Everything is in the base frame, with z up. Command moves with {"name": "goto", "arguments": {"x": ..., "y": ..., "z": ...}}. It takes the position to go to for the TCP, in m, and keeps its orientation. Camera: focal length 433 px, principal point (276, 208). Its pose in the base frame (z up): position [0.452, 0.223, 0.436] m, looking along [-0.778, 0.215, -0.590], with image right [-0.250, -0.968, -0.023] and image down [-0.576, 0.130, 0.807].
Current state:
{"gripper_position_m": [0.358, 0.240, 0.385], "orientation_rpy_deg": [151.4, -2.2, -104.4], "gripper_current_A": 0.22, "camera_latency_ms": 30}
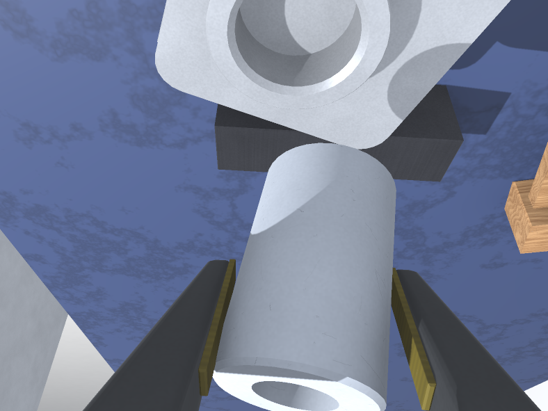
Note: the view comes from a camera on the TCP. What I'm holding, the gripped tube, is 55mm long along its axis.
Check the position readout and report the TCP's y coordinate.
0.240 m
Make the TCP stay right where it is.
{"name": "goto", "arguments": {"x": 0.358, "y": 0.240, "z": 0.385}}
